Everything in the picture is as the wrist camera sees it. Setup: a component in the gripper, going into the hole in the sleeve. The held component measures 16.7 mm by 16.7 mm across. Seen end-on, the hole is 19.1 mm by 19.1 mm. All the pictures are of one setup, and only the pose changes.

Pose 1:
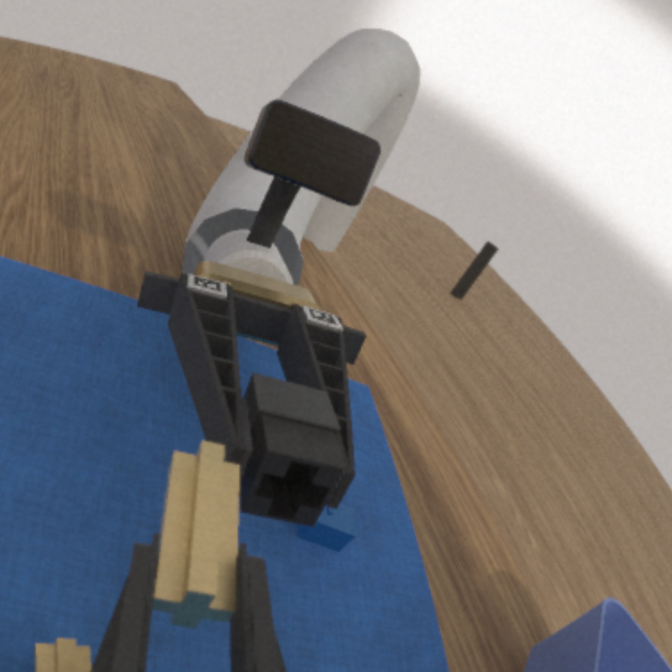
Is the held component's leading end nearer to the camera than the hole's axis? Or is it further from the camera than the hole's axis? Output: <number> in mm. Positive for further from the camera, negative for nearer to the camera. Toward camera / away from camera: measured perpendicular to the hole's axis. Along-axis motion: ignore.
-13
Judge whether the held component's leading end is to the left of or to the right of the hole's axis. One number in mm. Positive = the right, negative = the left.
-22

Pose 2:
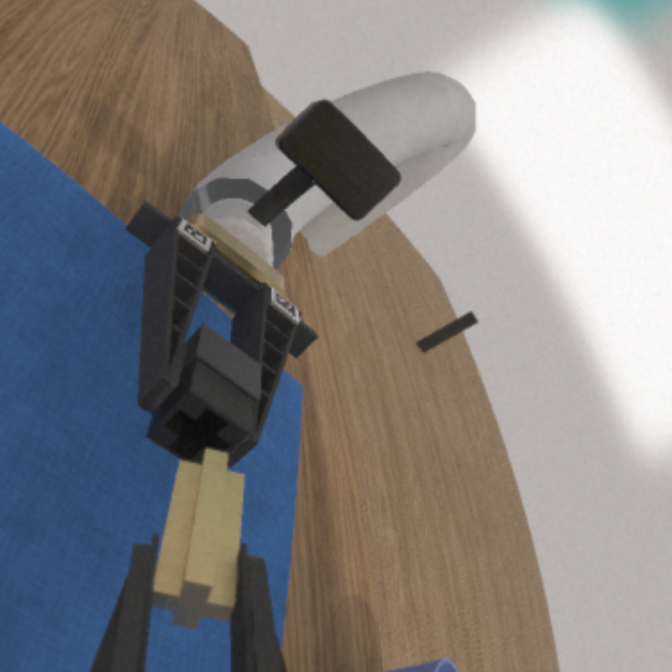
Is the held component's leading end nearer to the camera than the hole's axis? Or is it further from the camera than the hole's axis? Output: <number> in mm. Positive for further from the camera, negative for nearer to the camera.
-4
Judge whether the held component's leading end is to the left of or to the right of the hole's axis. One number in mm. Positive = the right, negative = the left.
5

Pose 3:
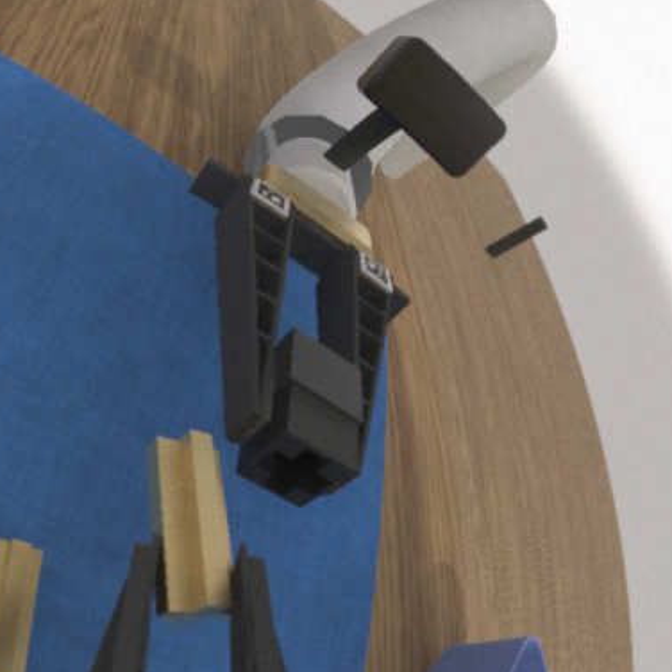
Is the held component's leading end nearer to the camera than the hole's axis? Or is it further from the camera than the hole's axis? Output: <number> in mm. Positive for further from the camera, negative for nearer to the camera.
-7
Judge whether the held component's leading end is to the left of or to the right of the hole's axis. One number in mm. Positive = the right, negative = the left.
-28

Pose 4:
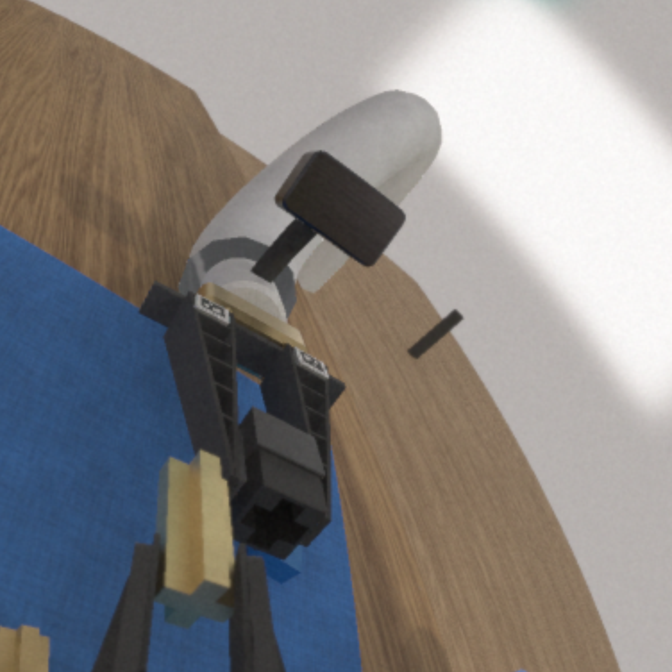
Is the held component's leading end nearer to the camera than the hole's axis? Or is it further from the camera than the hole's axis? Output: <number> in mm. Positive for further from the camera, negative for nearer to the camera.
-22
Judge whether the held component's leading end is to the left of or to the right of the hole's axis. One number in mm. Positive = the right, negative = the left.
-21
